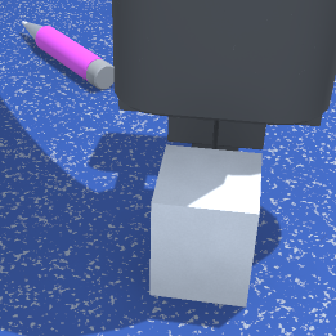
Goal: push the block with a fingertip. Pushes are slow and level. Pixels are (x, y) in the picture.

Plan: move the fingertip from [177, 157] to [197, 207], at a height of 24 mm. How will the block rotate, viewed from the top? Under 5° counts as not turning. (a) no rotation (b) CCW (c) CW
a
